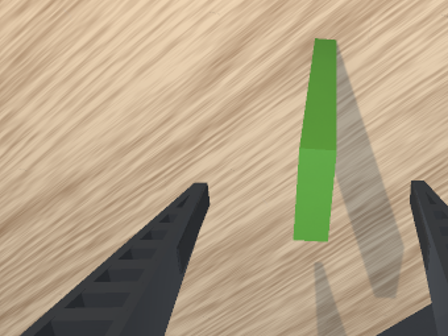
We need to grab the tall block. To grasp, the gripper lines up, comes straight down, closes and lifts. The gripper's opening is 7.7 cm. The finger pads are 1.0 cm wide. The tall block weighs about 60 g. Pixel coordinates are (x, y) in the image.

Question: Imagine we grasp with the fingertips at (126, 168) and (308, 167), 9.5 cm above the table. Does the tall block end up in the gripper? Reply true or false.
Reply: false
